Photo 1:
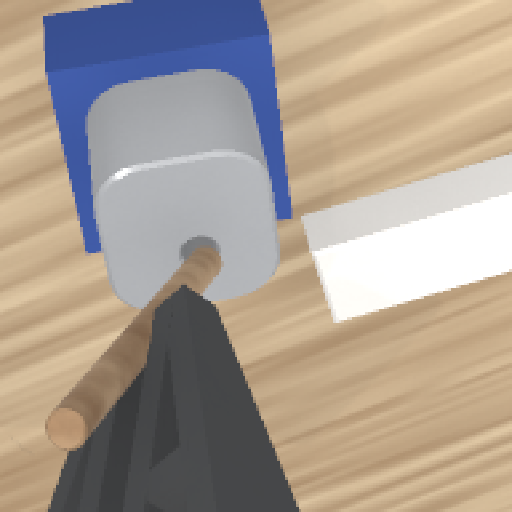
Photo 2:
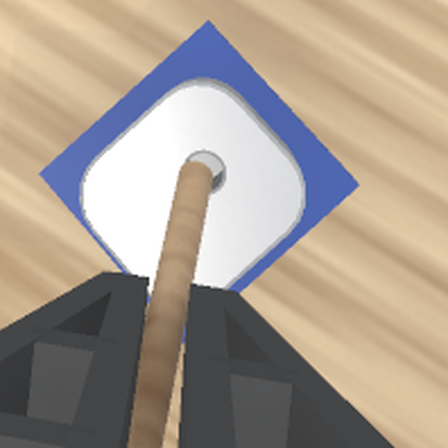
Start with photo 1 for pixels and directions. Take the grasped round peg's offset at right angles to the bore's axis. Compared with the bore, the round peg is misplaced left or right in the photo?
Right

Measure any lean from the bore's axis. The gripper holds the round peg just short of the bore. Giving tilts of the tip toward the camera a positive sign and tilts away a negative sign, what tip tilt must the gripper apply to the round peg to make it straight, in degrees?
+28°

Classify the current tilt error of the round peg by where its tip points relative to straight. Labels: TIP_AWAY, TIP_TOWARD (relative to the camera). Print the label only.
TIP_AWAY

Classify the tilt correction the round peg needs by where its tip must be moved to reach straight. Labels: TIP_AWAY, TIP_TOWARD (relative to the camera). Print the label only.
TIP_TOWARD

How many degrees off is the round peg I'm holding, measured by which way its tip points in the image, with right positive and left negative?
19°

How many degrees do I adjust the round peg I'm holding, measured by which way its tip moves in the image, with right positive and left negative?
-19°
